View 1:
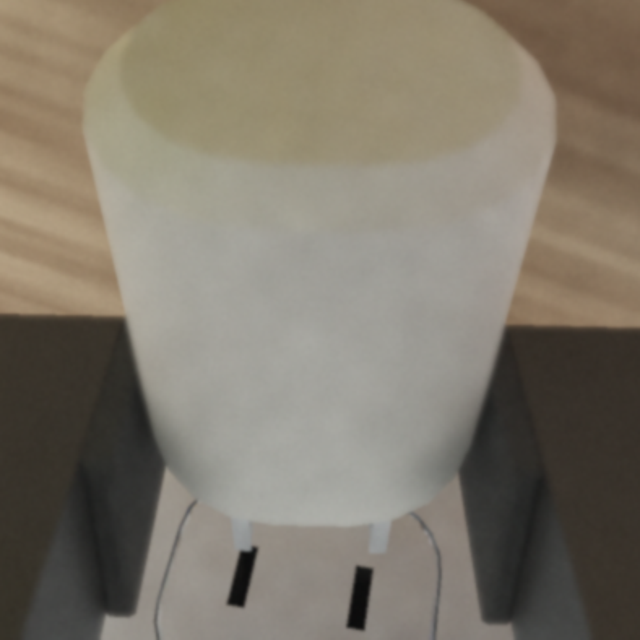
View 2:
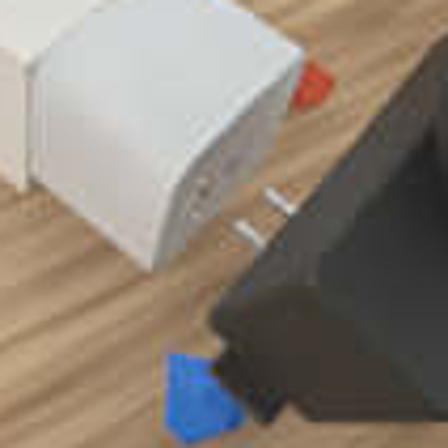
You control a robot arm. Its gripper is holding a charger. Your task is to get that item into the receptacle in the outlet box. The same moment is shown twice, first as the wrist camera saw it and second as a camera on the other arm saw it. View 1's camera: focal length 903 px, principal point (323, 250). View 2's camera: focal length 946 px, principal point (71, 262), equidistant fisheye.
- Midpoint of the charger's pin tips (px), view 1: (311, 521)
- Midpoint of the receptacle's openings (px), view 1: (301, 586)
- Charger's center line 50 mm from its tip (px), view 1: (320, 124)
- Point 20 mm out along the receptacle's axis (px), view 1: (301, 498)
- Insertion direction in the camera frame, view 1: [-0.02, 0.67, 0.74]
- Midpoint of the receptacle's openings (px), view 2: (218, 179)
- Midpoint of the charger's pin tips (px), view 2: (250, 210)
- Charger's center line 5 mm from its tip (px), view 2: (264, 221)
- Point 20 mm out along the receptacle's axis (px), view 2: (274, 223)
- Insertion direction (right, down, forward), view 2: [-0.74, -0.62, 0.27]
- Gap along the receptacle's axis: 12.4 mm
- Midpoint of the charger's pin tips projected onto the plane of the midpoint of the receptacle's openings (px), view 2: (216, 183)
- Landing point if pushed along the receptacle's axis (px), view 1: (309, 573)
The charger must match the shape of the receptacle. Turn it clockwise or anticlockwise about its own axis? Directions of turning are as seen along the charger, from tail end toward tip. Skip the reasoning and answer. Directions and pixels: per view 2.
Clockwise
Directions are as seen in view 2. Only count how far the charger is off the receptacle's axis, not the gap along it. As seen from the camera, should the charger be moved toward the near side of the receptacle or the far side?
near
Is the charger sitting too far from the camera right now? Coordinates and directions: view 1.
Yes
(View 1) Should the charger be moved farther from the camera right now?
No
